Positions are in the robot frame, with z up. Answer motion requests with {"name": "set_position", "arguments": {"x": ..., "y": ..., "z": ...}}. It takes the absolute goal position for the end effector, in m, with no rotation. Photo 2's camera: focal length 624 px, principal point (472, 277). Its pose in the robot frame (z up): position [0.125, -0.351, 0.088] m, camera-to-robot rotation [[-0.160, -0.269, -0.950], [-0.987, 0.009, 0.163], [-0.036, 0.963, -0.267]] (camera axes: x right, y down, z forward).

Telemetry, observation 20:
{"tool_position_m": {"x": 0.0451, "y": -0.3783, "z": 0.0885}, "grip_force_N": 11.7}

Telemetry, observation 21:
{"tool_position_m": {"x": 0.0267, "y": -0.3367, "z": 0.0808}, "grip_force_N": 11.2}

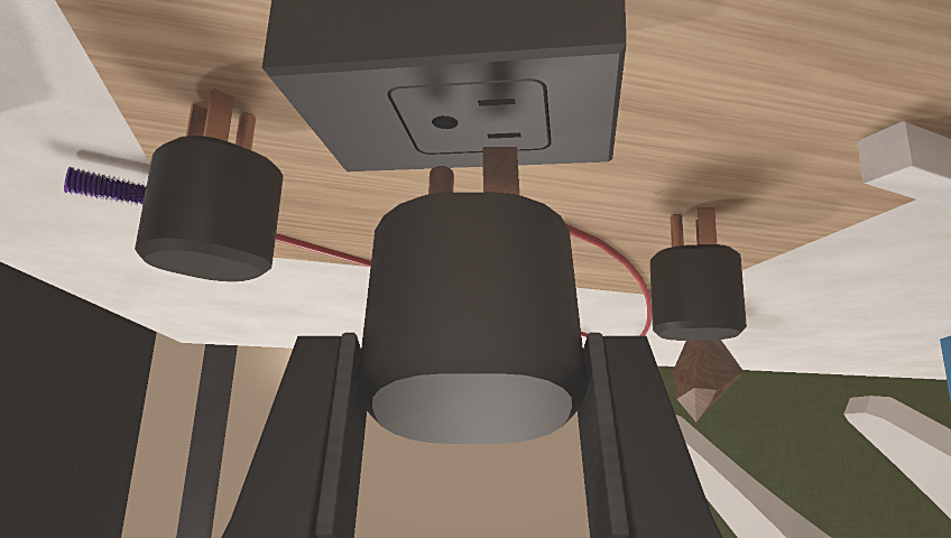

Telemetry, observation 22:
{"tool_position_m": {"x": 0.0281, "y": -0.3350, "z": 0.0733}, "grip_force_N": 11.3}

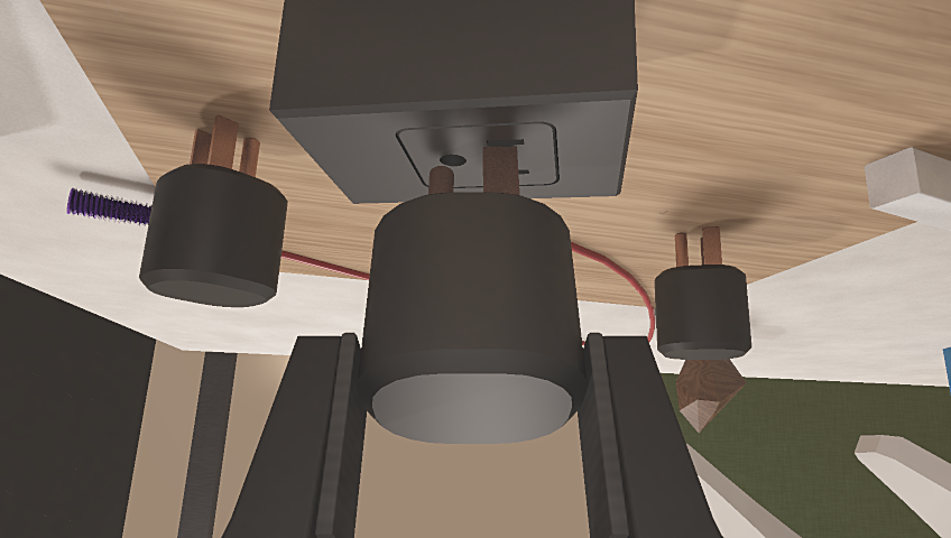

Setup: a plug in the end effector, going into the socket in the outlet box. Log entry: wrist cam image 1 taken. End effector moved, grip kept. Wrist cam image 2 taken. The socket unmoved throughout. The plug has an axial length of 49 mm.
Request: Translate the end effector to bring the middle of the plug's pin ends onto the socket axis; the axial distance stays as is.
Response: {"name": "set_position", "arguments": {"x": 0.0283, "y": -0.3370, "z": 0.0733}}
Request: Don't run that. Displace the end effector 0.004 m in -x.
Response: {"name": "set_position", "arguments": {"x": 0.0241, "y": -0.3350, "z": 0.0733}}
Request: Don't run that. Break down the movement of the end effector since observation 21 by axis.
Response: {"x": 0.0014, "y": 0.0017, "z": -0.0075}
